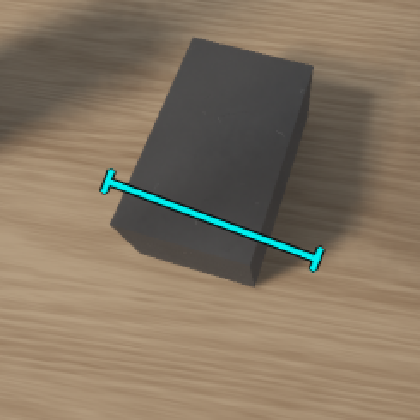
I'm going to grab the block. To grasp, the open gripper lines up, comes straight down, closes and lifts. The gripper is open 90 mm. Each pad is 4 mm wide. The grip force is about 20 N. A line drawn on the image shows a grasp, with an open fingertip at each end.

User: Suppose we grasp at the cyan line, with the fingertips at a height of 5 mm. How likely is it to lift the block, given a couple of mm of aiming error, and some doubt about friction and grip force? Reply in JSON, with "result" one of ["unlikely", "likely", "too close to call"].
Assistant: {"result": "likely"}
